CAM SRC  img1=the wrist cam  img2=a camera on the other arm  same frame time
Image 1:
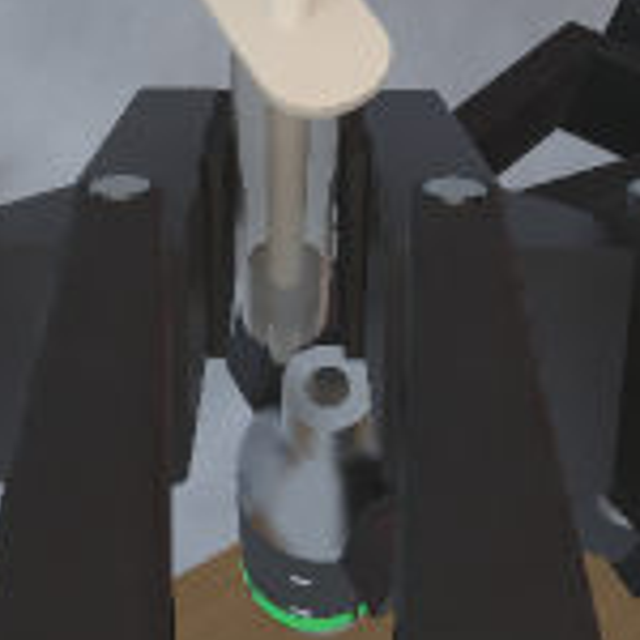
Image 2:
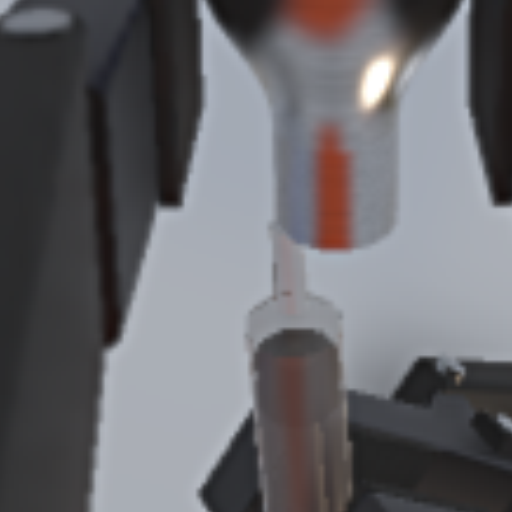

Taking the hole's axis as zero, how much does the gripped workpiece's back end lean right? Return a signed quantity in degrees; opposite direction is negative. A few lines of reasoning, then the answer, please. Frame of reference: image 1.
Tip at [283, 354]
50 mm back along its center line: [287, 158]
If it were straight, that would be at [285, 141]
The difference has a component of 2.4 px right
At about 9.72 px/mm, that's 2.4 / 9.72 = 0.2 mm
Its back end leans asin(0.2 / 50) = 0° that way
Final answer: 0

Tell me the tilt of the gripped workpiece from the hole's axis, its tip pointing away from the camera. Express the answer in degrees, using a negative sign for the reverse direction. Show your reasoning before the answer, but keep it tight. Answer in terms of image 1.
If it were straight, the gripped workpiece would be seen about 26° from end-on
It's seen about 23° from end-on
Its back end leans 26 - 23 = 3° toward the camera, so its tip points away from the camera
Final answer: 3

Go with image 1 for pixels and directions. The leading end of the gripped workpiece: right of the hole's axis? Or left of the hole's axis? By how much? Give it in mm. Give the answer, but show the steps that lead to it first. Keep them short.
Tip at [283, 354], hole at [328, 387]
Gap along the axis ≈ 4.3 mm
Pushed straight in, it lands at [283, 367]
Its miss has a component of 45.5 px left
Scale that way ≈ 7.27 px/mm
Offset = 45.5 / 7.27 = 6.3 mm
Final answer: 6.3 mm left

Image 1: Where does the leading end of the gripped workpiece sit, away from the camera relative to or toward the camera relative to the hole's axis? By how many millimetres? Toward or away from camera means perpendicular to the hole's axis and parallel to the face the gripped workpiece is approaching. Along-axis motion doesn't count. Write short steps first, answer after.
Image 1: tip at [283, 354], hole at [328, 387]
Image 2: tip at [285, 224], hole at [336, 213]
Let g be the gap along the axis, d the offset away from image 1's camera, and s the offset to the right in image 1
s ≈ -6.3 mm
In image 1 it looks 3.8 mm out along the axis: 0.42 g + 0.91 d + 0.04 s = 3.8
In image 2 it looks 1.1 mm out along the axis: 0.81 g + 0.31 d + 0.5 s = 1.1
Solving: g = 4.3 mm, d = 2.5 mm
Final answer: 2.5 mm away

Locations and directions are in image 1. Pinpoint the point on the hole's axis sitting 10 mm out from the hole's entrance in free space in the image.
[330, 355]

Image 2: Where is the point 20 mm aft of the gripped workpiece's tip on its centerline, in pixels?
[296, 365]

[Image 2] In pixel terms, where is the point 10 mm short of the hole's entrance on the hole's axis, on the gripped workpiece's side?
[337, 290]

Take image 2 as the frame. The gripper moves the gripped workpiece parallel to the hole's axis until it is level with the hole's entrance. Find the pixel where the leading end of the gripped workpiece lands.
[284, 191]

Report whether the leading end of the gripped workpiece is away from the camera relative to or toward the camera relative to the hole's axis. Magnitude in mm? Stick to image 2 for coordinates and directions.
4.1 mm away

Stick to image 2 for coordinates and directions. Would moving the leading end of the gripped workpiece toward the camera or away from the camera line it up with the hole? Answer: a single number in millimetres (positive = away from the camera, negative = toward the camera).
-4.1

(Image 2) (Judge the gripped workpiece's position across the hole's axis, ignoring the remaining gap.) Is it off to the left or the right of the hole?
left

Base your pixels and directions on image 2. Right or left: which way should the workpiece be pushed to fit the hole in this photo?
It should be pushed to the right.
